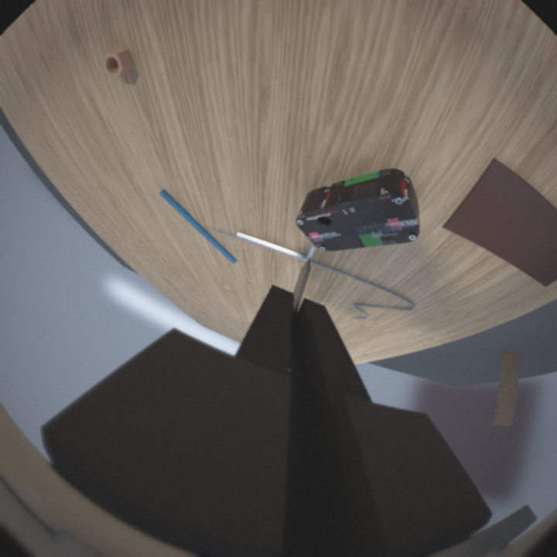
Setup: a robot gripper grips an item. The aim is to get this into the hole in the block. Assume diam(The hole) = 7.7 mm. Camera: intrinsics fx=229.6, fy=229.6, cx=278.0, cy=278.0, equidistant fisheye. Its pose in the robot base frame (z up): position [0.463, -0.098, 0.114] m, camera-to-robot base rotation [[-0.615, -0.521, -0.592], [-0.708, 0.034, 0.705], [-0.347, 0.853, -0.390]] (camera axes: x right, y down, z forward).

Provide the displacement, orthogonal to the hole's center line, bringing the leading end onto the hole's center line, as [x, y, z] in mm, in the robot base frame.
[7.0, -8.3, 0.0]

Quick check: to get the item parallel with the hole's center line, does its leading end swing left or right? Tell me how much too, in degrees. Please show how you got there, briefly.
Leading end at (309, 257)
20 mm back along its center line: (300, 286)
If it were straight, that would be at (299, 286)
The difference has a component of 0.7 px right
At about 1.78 px/mm, that's 0.7 / 1.78 = 0.4 mm
Its tail end leans asin(0.4 / 20) = 1° that way, so its leading end points left
Final answer: right, 1°

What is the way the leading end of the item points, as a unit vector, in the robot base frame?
[0.02, 0.01, -1.00]

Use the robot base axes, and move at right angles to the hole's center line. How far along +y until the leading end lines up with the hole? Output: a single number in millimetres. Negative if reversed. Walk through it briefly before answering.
Move right ≈ 1.2 mm, along [-0.69, -0.73, 0.00]
Move farther from the camera ≈ -10.8 mm, along [-0.73, 0.69, 0.00]
y: 1.2 × -0.73 + -10.8 × 0.69 = -8.3 mm
Final answer: -8.3

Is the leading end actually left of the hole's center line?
yes

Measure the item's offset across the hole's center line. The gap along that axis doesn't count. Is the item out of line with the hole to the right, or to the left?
left

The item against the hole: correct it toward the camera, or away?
toward the camera

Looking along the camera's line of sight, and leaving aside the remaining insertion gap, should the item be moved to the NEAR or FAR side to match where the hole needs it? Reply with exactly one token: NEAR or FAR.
NEAR
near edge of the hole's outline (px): (325, 217)
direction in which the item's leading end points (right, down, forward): [0.33, -0.86, 0.39]

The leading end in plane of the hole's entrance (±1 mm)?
no
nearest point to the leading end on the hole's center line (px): (315, 248)
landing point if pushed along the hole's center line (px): (319, 231)
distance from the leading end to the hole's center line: 10.8 mm
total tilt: 1°
